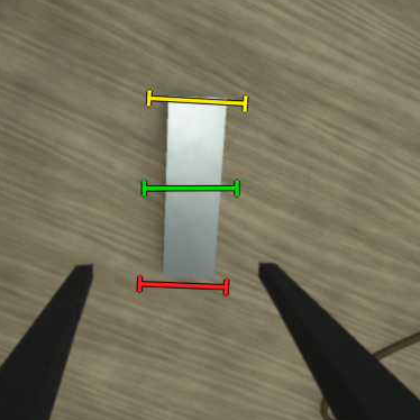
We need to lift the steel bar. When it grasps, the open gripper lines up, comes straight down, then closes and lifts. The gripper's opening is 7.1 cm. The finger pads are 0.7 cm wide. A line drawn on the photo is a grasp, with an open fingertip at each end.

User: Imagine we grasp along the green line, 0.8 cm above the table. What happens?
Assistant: It's held firmly, and lifts cleanly.
